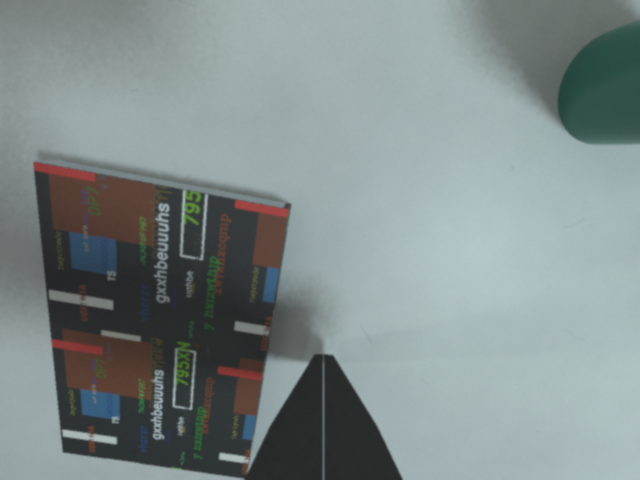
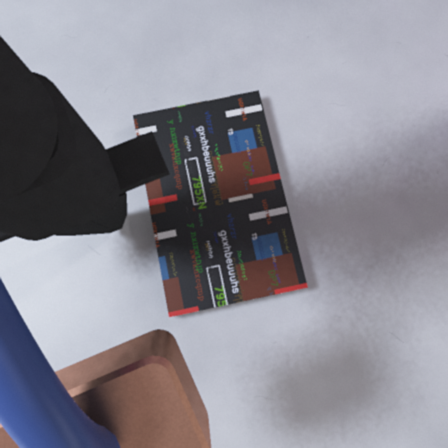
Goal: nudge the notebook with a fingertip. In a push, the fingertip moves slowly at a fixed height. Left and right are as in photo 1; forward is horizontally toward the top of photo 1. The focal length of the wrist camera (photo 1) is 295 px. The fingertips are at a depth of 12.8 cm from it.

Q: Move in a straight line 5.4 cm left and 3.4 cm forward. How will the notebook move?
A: It slides, and turns counterclockwise by about 25° (seen from above).

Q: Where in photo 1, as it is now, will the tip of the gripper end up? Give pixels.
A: (189, 291)
